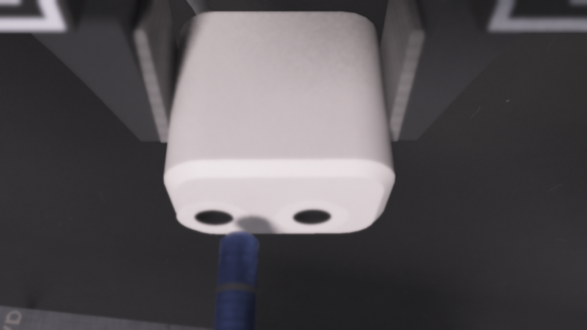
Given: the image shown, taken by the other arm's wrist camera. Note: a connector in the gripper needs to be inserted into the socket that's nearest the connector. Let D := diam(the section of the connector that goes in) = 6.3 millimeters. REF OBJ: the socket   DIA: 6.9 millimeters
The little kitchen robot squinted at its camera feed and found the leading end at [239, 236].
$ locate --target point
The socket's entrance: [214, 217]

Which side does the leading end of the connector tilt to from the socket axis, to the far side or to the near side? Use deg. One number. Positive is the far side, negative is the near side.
0
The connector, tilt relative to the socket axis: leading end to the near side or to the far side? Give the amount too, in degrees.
0°
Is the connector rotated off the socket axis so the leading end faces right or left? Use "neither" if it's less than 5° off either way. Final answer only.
neither
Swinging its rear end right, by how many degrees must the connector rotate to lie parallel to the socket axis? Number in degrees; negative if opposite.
1
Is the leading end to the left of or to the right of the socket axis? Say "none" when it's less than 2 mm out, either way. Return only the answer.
right
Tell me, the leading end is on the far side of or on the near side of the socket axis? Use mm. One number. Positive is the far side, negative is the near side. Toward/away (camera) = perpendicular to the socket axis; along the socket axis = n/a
-3.1
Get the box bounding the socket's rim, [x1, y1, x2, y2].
[194, 209, 233, 225]
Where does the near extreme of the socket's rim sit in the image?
[214, 209]
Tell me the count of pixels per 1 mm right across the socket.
5.8
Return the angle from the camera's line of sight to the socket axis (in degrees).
66
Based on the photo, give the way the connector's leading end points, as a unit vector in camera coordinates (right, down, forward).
[0.00, -0.86, 0.50]
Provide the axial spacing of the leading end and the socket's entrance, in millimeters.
4.6
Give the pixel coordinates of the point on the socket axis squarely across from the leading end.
[212, 242]
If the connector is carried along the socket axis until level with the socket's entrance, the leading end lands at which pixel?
[240, 211]
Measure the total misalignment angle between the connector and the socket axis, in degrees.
1
